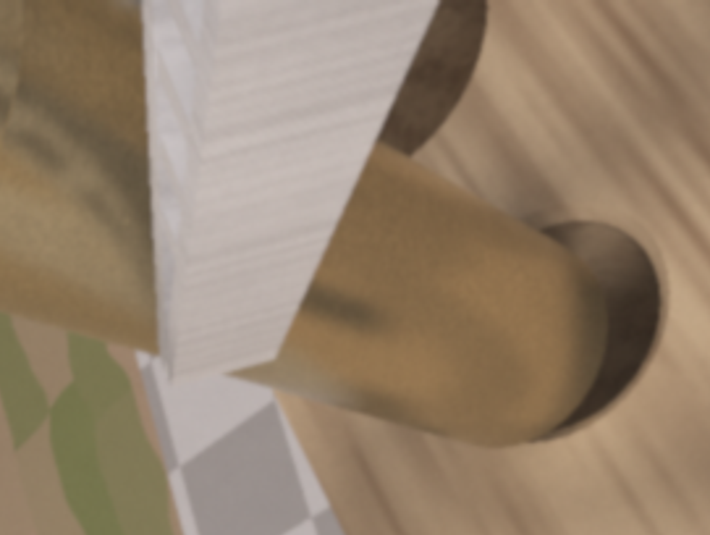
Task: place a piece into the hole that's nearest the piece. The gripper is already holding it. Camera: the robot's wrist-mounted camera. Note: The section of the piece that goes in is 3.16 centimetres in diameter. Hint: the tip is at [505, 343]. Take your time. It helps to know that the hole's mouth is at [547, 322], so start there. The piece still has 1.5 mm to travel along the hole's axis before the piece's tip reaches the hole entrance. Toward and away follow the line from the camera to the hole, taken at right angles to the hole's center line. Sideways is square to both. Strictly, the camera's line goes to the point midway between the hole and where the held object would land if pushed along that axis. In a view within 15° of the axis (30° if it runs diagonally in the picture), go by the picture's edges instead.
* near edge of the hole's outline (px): [630, 372]
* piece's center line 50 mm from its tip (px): [304, 259]
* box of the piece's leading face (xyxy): [415, 237, 607, 447]
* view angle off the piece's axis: 32°
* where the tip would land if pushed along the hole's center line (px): [510, 346]

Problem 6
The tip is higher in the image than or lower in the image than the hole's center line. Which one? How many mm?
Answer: lower, 6 mm

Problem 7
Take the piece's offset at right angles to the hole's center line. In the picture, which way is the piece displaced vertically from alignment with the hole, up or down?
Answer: Down

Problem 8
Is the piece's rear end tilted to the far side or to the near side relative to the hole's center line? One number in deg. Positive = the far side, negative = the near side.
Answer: -3

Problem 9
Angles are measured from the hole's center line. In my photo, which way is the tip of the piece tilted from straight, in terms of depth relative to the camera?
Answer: Away from the camera

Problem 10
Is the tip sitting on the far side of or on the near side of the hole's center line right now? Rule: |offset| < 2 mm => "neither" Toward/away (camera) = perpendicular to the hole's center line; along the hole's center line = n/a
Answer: far side

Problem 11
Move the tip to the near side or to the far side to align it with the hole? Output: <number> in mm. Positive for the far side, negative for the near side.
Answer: -3

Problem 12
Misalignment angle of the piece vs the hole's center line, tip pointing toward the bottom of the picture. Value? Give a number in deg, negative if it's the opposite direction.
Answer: -4
